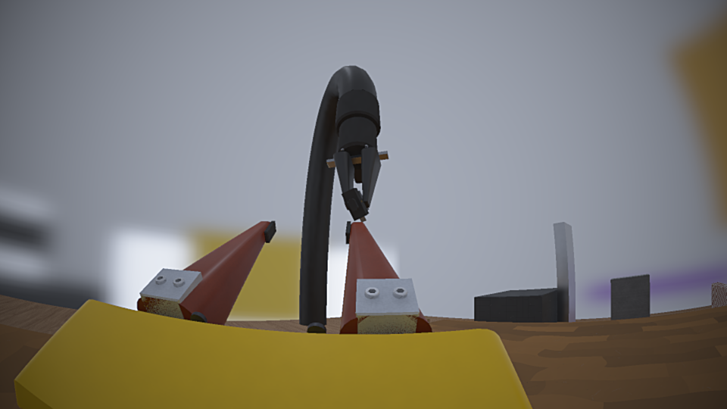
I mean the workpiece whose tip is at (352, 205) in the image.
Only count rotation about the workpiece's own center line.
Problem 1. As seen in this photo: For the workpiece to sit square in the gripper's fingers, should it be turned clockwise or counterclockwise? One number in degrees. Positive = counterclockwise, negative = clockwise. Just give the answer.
-19
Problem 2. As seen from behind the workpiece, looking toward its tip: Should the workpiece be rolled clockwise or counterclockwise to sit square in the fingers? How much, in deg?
counterclockwise, 19 degrees
